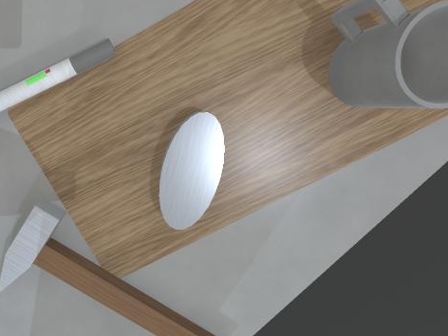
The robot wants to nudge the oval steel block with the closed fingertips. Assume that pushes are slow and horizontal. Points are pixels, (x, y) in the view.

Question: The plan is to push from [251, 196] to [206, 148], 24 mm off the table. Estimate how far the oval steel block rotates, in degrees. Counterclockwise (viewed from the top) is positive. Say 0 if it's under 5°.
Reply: 26
